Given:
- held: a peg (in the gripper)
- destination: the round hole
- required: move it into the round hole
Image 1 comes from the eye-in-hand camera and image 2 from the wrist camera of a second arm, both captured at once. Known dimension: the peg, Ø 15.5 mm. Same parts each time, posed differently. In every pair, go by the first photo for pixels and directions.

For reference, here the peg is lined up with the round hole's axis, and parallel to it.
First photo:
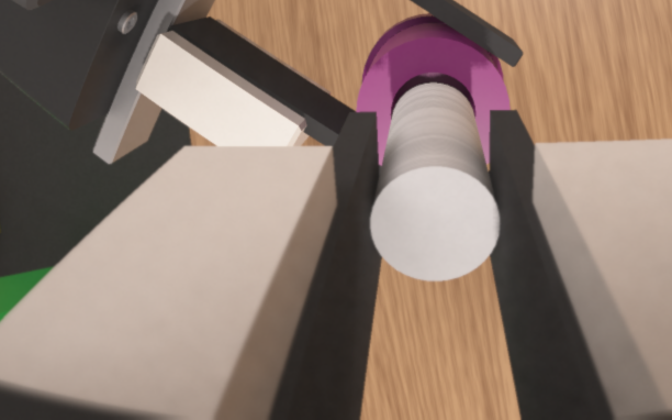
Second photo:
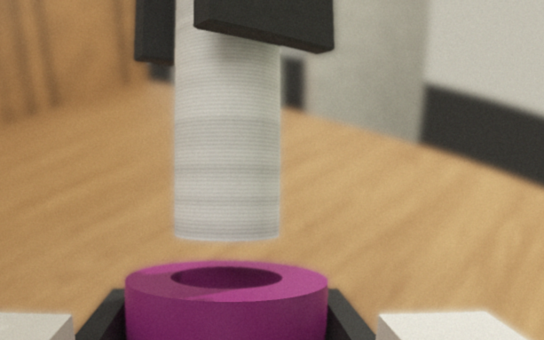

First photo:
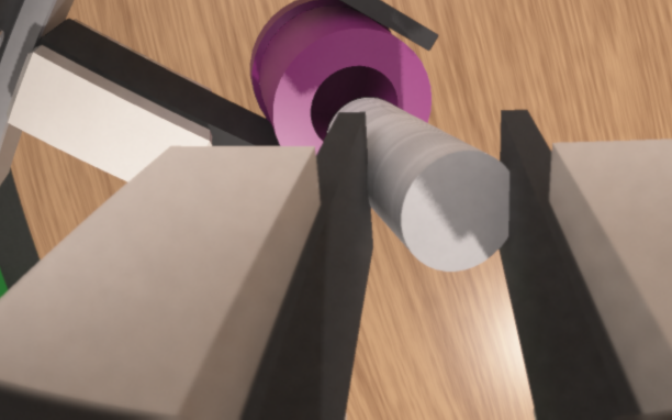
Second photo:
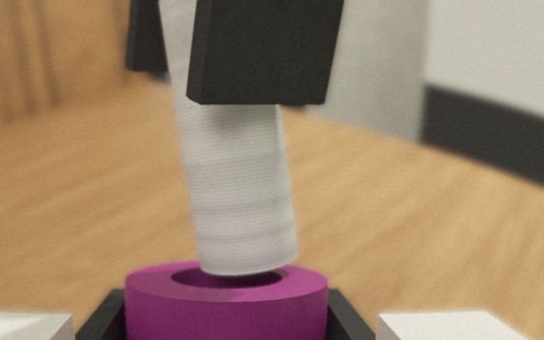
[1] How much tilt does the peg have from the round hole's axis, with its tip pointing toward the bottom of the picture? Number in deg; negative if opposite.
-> +10
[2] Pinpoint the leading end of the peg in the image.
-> (367,139)

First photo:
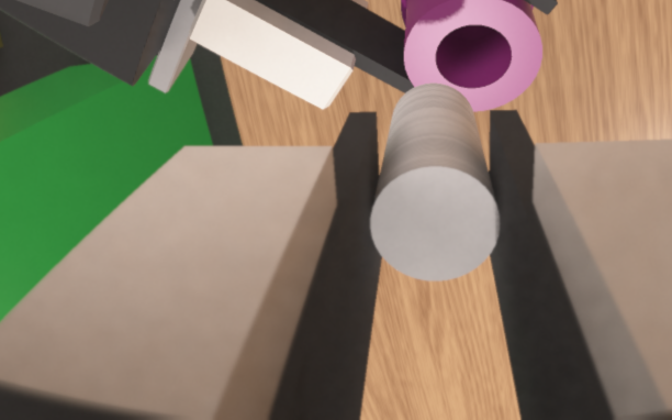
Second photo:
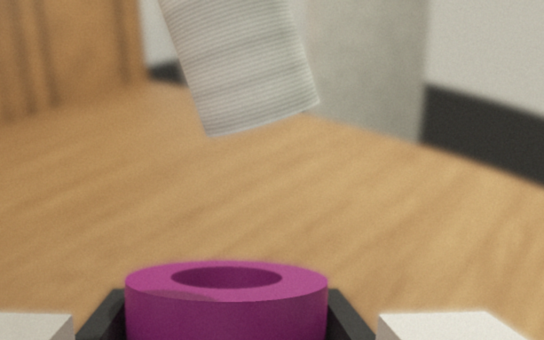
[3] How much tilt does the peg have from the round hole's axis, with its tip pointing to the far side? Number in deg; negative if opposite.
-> +23
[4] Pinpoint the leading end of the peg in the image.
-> (433,123)

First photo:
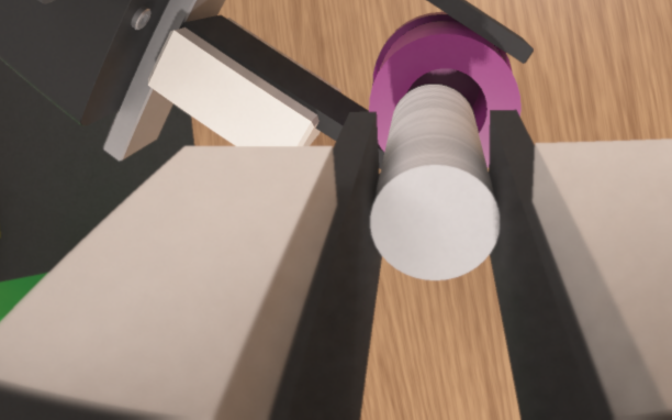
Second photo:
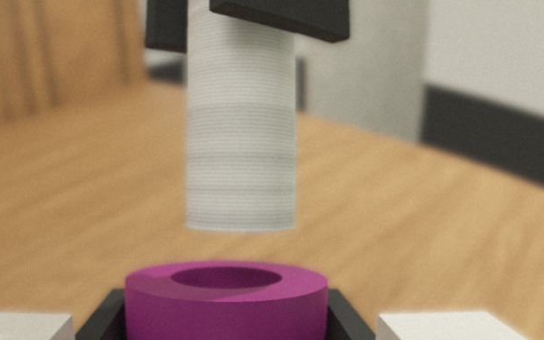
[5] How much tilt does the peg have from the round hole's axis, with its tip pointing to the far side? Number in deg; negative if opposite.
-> 0
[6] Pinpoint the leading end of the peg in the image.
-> (433,125)
